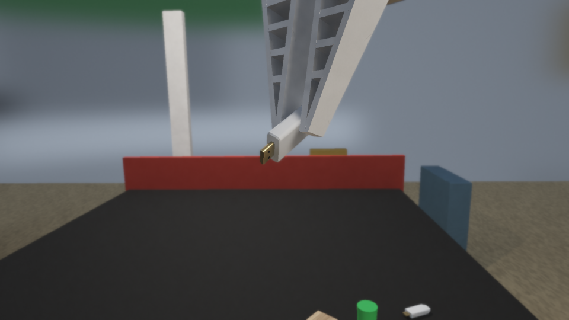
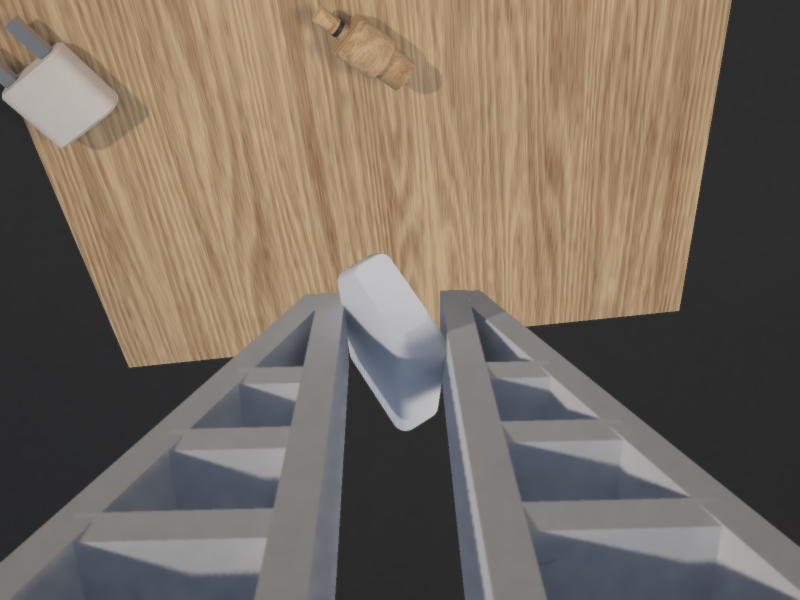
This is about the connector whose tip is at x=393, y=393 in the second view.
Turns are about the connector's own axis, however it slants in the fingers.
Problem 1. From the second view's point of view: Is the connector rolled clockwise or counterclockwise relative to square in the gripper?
Counterclockwise
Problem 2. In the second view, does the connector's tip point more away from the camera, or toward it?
Away
